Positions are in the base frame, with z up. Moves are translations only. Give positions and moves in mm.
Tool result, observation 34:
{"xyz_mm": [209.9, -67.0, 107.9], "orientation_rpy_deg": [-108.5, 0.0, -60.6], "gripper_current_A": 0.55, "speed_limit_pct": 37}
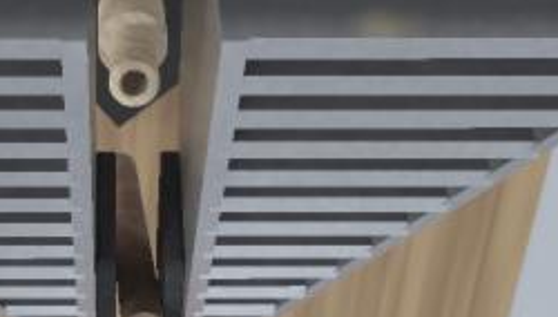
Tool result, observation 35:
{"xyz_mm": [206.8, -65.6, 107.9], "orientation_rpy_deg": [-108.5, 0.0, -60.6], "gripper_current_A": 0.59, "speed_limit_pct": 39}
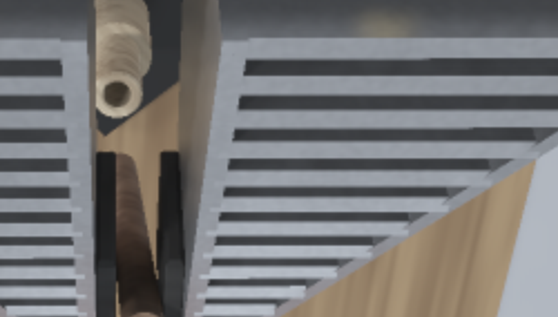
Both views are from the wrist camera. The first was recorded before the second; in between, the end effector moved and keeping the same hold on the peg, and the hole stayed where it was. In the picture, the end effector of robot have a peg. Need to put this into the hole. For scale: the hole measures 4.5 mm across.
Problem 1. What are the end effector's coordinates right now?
[206.8, -65.6, 107.9]
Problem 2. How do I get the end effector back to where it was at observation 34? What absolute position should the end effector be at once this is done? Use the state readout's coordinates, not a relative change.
[209.9, -67.0, 107.9]
